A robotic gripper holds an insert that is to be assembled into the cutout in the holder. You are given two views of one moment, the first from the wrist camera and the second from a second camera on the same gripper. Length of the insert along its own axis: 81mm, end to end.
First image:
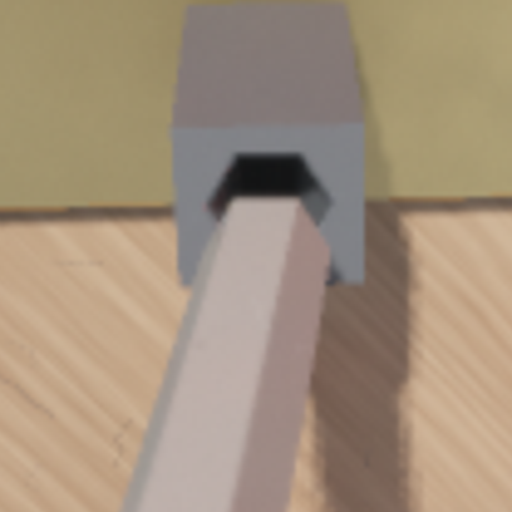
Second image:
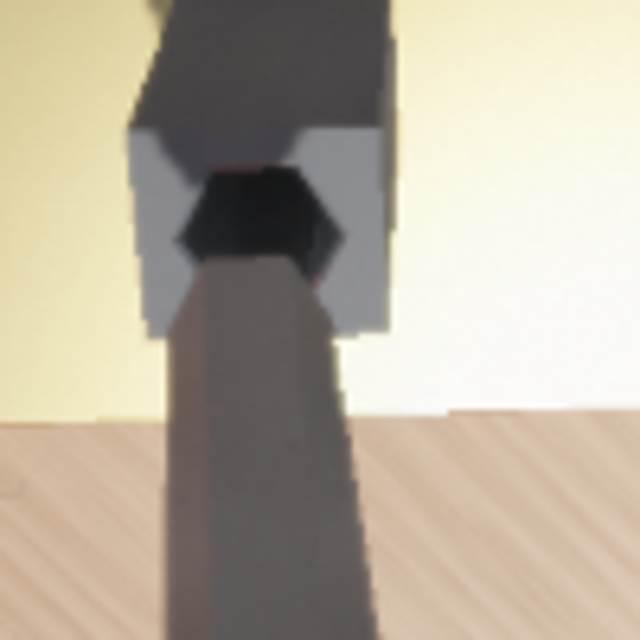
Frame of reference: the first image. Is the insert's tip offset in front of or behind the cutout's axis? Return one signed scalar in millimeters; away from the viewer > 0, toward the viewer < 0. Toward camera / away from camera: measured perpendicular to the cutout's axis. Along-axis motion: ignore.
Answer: -1
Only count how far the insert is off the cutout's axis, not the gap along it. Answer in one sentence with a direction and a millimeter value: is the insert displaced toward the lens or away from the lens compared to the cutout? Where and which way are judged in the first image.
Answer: It is displaced 1 mm toward the lens.
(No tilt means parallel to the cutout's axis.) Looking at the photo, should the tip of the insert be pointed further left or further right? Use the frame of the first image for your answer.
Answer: It should be pointed further left.
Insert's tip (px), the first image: [267, 250]
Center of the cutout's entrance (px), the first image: [270, 207]
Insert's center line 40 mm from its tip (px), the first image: [208, 493]
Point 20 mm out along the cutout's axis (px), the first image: [271, 299]
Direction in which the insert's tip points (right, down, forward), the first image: [0.05, -0.45, 0.89]
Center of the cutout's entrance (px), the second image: [259, 236]
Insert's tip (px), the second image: [250, 324]
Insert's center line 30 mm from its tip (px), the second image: [265, 544]
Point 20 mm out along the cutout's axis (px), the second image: [236, 355]
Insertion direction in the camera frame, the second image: [-0.05, -0.45, 0.89]
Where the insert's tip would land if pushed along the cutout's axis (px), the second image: [264, 252]
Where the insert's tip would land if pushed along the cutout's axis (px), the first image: [267, 195]
